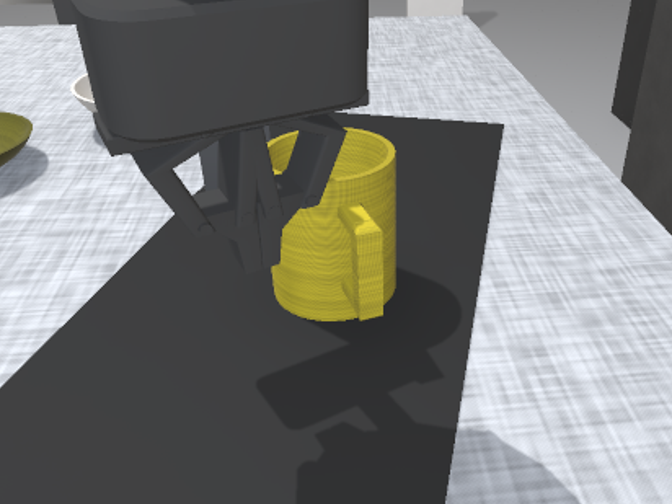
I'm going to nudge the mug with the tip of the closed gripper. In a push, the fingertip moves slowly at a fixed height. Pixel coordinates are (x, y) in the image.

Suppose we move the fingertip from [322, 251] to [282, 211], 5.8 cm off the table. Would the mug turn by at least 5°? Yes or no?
Yes
